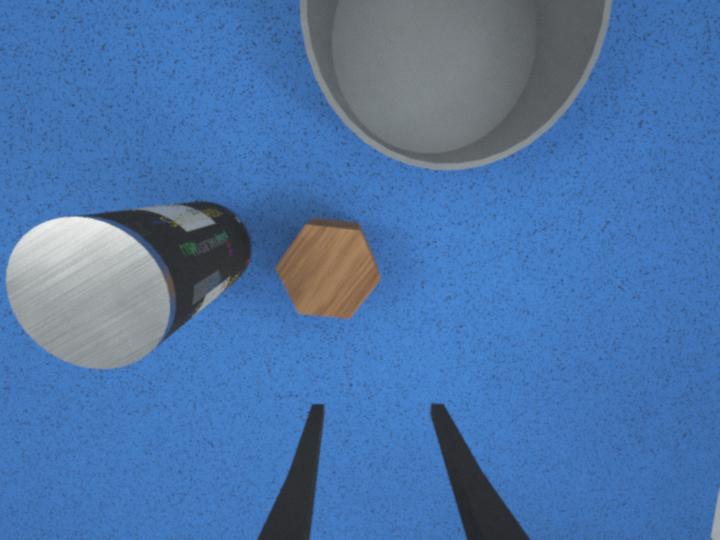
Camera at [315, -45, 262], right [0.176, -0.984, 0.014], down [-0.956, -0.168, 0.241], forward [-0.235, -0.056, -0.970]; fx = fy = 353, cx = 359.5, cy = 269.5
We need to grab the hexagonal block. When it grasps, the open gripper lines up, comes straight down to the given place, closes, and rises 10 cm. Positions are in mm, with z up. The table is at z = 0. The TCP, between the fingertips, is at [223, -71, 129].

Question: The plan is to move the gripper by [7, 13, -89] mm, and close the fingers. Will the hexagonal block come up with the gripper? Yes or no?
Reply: No

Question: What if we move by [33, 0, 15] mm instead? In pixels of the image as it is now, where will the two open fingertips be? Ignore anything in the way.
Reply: [334, 358] and [459, 357]

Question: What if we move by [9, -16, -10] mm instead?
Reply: [363, 384] and [464, 384]

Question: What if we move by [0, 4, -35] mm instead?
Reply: [322, 367] and [409, 366]

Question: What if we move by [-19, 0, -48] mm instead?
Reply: [326, 384] and [406, 384]

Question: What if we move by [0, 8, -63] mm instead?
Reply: [319, 341] and [395, 341]

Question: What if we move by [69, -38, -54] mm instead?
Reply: [421, 246] and [506, 247]

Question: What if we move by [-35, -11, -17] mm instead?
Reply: [338, 451] and [429, 451]

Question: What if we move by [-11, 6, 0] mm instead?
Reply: [306, 427] and [410, 427]
